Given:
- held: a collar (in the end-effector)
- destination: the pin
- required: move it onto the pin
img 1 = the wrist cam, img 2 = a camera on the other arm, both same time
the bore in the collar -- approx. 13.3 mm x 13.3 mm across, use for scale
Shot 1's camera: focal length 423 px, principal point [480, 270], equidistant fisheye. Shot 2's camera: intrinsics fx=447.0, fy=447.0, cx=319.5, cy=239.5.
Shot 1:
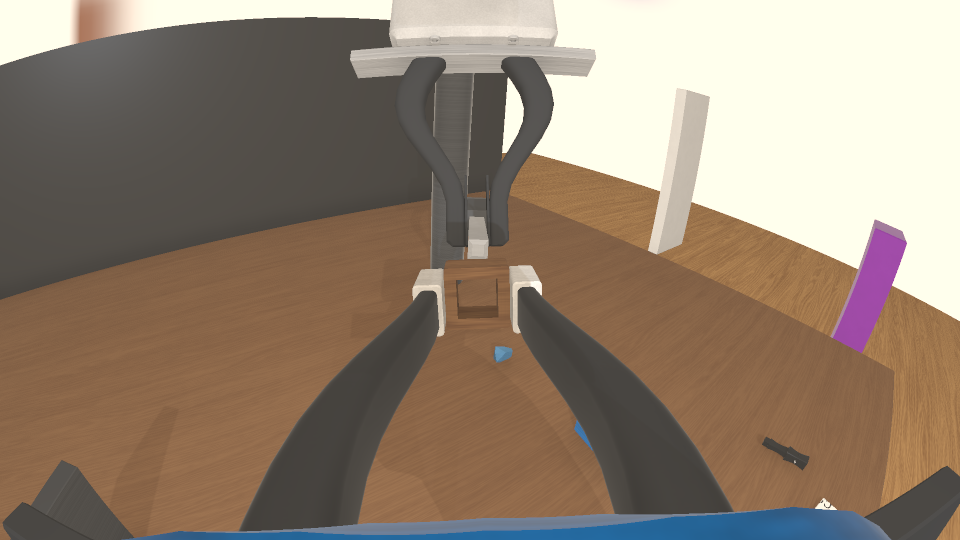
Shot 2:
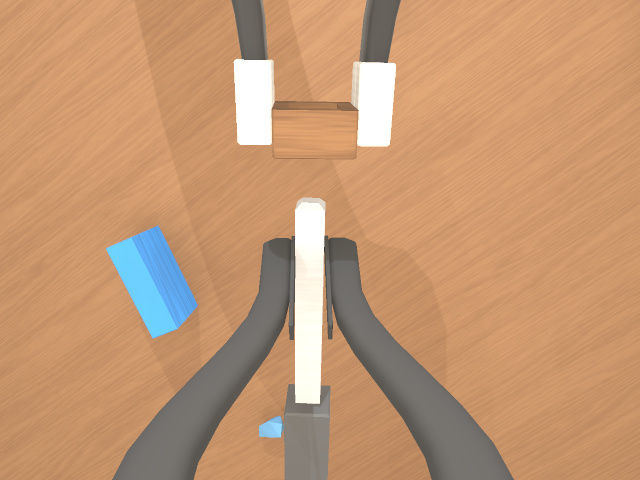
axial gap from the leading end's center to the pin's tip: 10.4 mm
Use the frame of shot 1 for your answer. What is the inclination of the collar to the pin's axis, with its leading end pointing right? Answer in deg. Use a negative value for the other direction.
0.0
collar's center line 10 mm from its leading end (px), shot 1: [477, 297]
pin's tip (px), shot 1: [478, 250]
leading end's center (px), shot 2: [313, 150]
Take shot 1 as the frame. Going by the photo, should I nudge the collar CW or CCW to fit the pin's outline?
Nudge it 4.6° CW.
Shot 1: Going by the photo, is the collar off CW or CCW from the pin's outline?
It's off 4.6° CCW.
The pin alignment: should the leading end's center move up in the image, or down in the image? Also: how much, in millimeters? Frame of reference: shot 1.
up, 11.2 mm
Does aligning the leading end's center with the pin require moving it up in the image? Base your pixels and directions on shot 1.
yes
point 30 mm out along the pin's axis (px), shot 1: [479, 272]
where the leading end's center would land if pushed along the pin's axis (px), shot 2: [312, 188]
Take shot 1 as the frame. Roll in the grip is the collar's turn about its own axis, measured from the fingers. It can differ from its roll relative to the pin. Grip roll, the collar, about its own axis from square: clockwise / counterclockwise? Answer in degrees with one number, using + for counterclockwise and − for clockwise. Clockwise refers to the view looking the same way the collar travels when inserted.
0.0
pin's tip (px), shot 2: [310, 200]
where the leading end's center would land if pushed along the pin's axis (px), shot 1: [476, 279]
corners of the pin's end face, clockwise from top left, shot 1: [472, 244], [484, 245], [483, 256], [471, 256]
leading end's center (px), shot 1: [477, 288]
